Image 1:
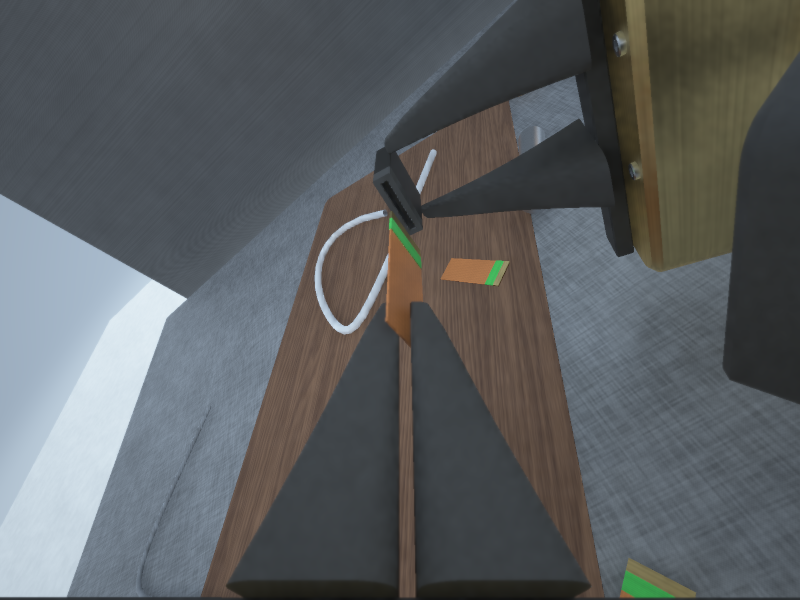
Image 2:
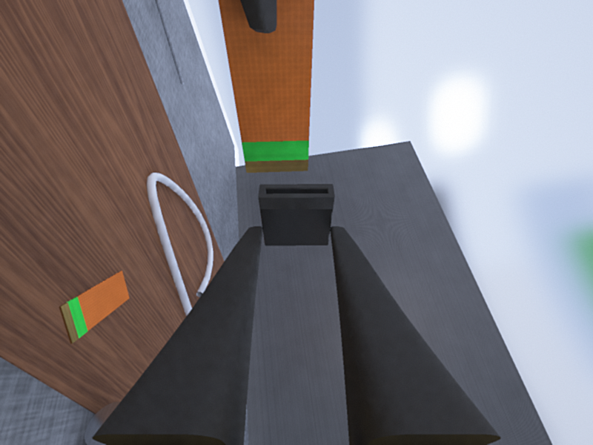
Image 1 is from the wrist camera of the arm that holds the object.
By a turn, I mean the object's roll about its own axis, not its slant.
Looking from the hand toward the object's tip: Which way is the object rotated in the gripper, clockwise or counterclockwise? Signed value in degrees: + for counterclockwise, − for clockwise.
31
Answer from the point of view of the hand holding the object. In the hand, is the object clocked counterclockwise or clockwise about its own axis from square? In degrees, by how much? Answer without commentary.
Counterclockwise, 31°
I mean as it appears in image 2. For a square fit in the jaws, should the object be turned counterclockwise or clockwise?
Clockwise
